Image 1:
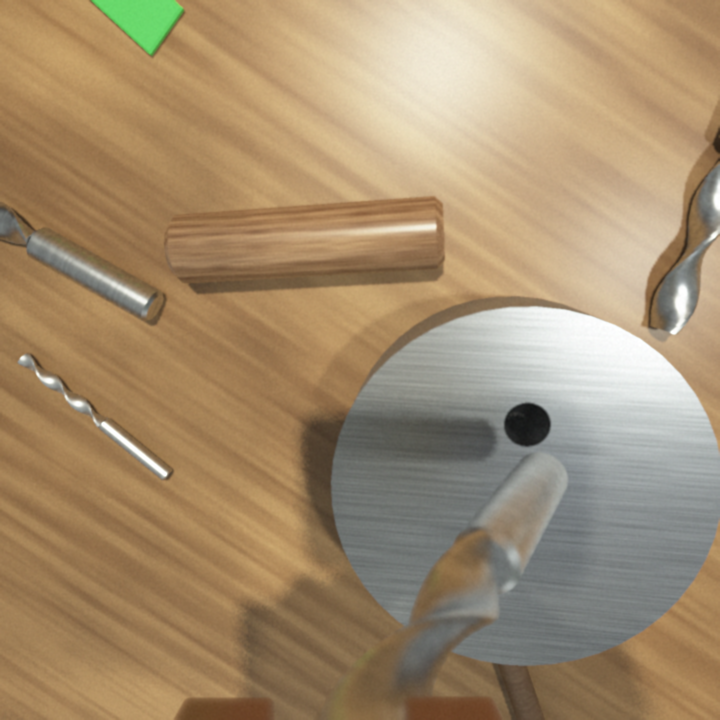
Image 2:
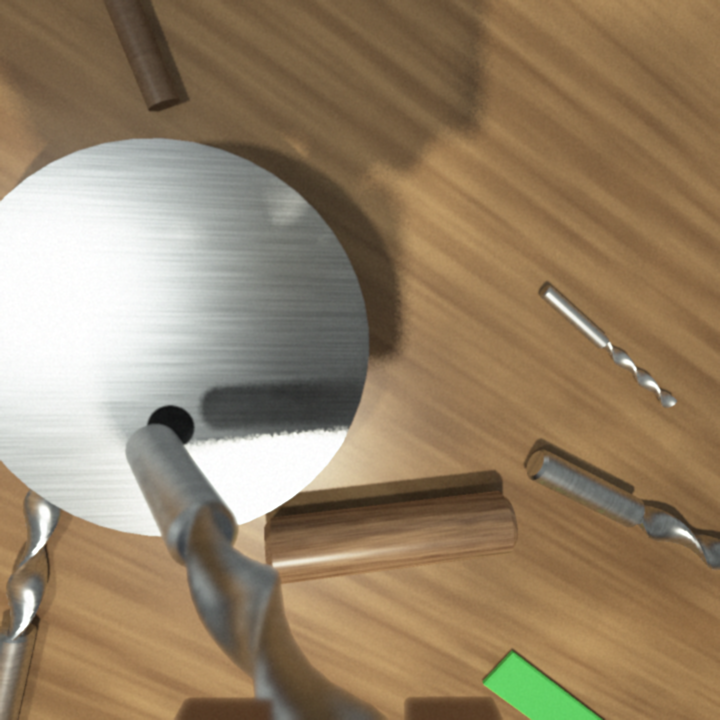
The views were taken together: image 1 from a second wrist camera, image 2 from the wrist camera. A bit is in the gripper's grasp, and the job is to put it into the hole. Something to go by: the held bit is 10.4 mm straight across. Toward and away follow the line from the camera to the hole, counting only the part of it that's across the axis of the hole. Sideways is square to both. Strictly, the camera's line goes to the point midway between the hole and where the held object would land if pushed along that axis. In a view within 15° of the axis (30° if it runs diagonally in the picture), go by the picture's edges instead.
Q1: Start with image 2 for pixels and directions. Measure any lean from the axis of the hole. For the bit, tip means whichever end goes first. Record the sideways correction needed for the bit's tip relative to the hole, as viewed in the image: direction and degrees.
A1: Right, 19°
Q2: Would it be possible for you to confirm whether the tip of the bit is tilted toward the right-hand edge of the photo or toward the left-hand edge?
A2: It is tilted toward the left-hand edge.
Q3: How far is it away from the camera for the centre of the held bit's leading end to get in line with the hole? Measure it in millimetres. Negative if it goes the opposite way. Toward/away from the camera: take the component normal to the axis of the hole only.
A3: 3.2
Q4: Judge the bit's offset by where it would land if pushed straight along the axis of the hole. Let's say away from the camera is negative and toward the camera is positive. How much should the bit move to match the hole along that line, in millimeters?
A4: -3.2 mm
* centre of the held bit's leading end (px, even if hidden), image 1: (542, 475)
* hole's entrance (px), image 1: (527, 424)
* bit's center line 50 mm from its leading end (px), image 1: (460, 597)
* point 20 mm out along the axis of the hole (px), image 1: (542, 453)
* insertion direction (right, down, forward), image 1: [0.12, -0.19, 0.97]
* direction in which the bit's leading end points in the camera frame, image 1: [0.48, -0.15, 0.86]
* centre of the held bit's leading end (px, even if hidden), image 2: (151, 447)
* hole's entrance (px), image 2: (171, 427)
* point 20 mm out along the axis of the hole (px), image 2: (154, 457)
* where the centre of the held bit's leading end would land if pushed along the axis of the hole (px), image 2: (172, 413)
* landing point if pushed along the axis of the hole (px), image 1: (524, 438)
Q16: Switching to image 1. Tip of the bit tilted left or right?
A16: Right
